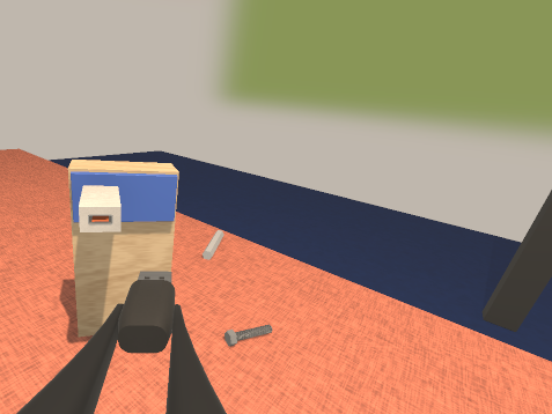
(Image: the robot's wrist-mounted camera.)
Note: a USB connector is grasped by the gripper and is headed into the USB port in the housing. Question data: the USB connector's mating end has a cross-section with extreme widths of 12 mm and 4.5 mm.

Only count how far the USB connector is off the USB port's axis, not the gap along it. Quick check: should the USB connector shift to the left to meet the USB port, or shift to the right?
It should shift to the left.

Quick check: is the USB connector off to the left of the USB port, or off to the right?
It's off to the right.

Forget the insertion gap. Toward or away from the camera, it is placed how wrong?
Too much toward the camera

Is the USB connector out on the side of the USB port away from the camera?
No

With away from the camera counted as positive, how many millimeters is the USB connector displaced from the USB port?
-5.2 mm

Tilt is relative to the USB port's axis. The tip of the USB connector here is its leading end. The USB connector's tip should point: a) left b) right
a

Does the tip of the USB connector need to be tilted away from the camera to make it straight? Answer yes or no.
no
